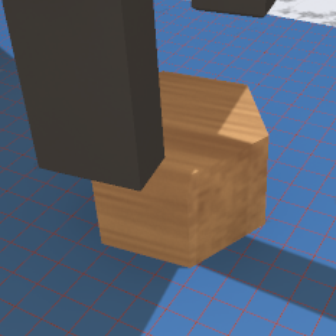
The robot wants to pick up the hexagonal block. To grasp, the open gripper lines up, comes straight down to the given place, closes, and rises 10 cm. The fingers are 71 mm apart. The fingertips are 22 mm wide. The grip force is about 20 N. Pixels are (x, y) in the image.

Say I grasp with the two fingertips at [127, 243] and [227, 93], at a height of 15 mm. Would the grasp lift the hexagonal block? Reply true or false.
true
